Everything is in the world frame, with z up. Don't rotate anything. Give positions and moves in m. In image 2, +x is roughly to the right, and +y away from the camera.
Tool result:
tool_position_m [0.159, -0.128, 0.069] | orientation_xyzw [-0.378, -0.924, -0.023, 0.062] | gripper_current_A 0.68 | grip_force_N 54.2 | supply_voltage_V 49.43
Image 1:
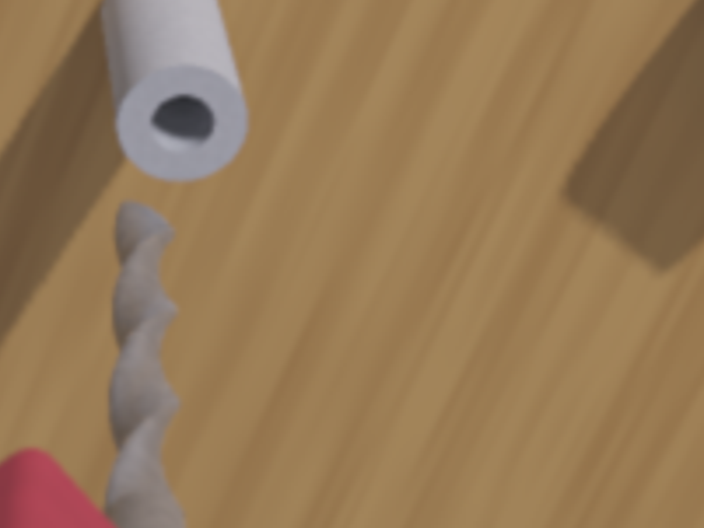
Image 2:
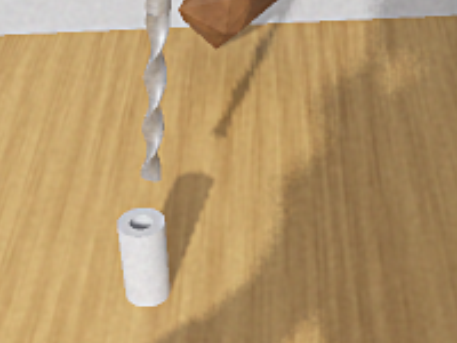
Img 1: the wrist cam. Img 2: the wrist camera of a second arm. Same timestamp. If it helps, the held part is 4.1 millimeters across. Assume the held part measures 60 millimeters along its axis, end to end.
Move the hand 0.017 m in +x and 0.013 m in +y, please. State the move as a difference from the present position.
[0.017, 0.013, 0.000]
